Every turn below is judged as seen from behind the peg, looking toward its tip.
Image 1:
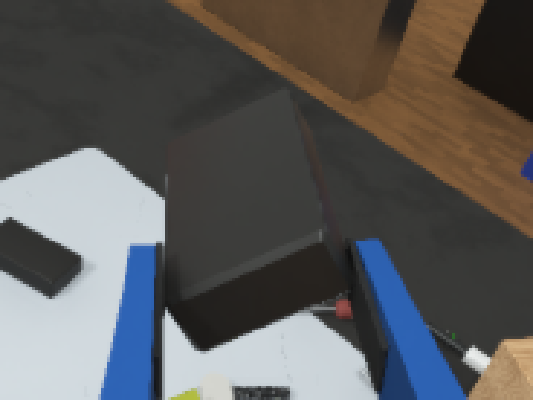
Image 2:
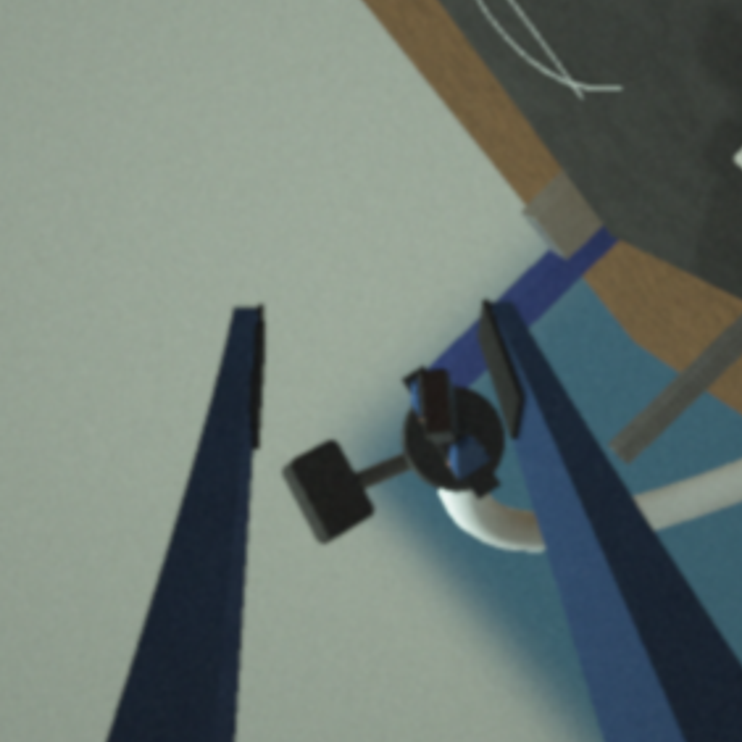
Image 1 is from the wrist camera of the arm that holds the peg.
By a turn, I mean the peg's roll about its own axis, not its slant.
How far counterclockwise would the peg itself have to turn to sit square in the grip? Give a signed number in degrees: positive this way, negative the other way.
-27.6
